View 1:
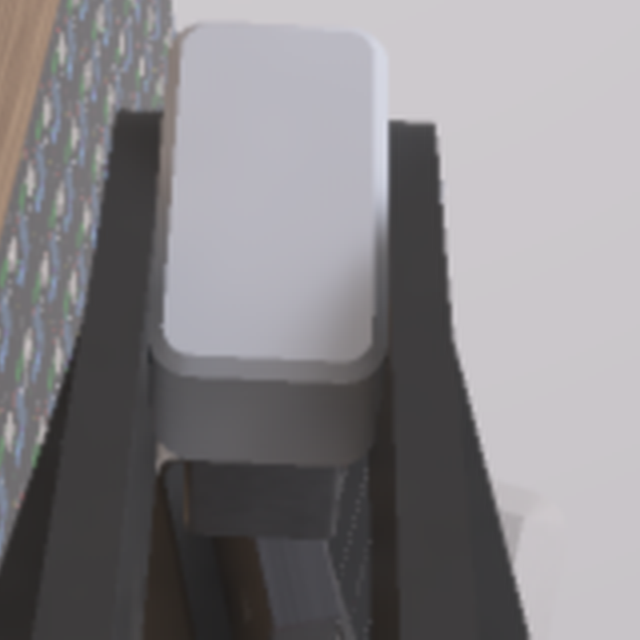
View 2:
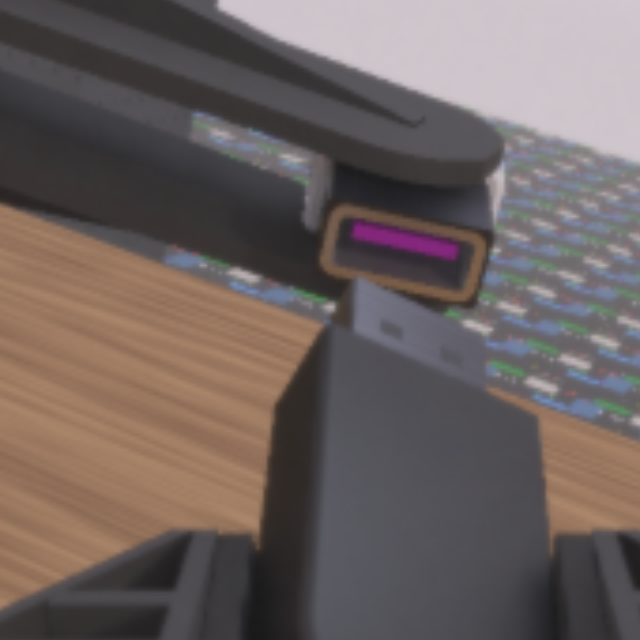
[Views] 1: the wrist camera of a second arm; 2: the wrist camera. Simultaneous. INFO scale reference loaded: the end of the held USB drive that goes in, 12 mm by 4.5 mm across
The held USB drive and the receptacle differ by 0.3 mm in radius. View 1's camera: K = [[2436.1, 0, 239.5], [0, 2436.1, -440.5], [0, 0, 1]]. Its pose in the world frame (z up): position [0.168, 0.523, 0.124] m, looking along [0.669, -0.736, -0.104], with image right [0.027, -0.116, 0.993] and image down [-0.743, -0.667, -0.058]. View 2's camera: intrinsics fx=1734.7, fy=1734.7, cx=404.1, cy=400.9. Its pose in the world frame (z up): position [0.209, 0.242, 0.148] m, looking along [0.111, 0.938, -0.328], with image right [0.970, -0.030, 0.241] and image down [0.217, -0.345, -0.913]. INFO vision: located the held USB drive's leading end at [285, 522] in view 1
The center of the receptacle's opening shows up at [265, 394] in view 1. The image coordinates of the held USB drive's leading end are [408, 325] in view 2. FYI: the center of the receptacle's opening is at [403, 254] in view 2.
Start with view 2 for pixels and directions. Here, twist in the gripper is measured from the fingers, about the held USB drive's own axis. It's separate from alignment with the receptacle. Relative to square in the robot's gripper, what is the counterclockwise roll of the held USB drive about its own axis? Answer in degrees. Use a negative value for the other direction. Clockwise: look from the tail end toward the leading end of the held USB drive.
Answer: -28

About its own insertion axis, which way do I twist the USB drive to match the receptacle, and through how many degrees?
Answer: Counterclockwise, through 15 degrees.

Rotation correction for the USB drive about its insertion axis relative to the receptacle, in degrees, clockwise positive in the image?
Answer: -15

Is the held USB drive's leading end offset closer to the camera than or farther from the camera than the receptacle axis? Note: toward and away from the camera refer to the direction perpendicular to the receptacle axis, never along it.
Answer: Closer

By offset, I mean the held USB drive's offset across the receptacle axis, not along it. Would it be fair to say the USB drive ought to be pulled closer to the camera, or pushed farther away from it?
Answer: pushed

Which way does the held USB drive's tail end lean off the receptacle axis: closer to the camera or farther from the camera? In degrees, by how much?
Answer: Farther, 8°

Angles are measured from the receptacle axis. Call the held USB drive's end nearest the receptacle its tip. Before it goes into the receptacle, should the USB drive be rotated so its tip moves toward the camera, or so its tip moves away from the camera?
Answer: It should be rotated so its tip moves away from the camera.
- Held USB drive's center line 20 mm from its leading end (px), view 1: [237, 624]
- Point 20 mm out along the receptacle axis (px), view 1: [260, 530]
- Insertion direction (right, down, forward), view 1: [0.01, -0.67, -0.74]
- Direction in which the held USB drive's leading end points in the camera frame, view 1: [0.15, -0.64, -0.76]
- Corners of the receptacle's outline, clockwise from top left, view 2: [341, 214], [476, 243], [463, 293], [329, 264]
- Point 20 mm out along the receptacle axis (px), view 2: [403, 348]
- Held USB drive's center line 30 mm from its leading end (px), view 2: [405, 569]
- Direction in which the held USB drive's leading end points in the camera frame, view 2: [0.01, -0.58, 0.82]
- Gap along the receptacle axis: 19 mm
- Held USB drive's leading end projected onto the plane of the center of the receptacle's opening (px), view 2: [407, 238]
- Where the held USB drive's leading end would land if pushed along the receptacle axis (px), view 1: [293, 395]
